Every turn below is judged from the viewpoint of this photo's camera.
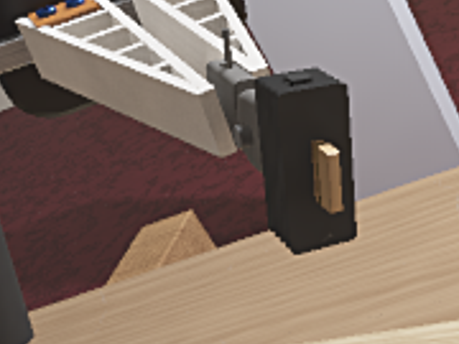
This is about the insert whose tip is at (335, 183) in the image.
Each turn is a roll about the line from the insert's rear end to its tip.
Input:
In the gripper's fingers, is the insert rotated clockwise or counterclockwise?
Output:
clockwise

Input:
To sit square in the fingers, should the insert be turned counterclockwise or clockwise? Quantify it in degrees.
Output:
counterclockwise, 13°
